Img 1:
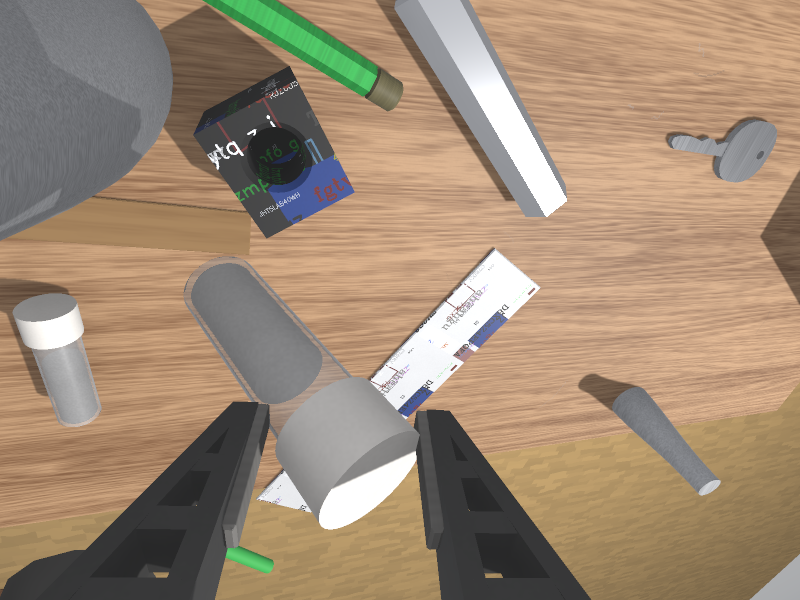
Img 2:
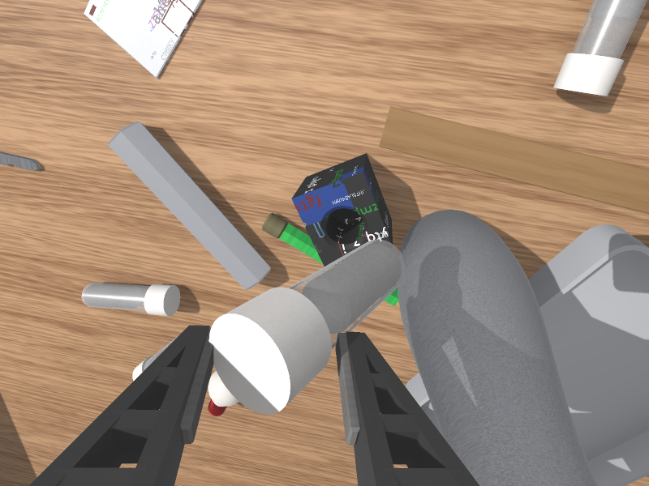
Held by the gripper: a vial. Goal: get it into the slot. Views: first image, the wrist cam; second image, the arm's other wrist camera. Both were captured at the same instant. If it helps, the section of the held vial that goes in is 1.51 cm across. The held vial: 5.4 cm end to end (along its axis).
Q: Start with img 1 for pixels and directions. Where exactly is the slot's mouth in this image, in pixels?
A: (277, 158)
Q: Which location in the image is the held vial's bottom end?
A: (219, 285)
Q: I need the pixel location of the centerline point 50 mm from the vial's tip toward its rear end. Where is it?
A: (359, 461)
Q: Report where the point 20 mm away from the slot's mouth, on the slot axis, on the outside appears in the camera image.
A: (280, 181)
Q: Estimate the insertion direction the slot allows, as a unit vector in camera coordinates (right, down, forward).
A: [-0.26, -0.54, 0.80]
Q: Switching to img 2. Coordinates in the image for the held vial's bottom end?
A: (382, 264)
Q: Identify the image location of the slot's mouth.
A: (344, 228)
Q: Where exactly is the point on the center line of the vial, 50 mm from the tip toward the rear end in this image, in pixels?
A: (261, 353)
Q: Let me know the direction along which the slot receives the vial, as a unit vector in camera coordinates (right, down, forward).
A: [0.14, -0.45, 0.88]
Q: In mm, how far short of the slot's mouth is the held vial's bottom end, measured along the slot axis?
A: 48.3 mm
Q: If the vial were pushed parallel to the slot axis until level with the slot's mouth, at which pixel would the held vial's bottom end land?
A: (382, 204)
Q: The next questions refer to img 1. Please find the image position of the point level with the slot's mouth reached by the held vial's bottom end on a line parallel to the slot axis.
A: (230, 201)
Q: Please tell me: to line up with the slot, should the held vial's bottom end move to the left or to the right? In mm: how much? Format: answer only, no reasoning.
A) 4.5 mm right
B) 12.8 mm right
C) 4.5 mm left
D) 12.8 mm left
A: B
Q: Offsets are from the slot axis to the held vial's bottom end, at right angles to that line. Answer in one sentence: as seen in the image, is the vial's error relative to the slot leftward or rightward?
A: Its error is leftward.
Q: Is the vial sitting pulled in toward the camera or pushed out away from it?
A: Pushed out away from the camera, 14.2 mm.
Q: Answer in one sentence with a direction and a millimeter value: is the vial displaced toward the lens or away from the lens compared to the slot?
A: It is displaced 14.2 mm away from the lens.
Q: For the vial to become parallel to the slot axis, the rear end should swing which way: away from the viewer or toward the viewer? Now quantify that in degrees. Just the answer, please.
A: toward, 3°
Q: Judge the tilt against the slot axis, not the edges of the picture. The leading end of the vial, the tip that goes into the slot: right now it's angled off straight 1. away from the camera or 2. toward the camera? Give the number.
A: 2
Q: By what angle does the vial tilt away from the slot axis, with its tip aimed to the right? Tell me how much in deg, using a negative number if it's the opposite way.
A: -26
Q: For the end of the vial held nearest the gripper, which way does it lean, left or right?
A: right
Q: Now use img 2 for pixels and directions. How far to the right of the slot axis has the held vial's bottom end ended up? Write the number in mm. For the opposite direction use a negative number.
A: +14.2
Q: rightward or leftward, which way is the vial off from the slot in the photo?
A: rightward
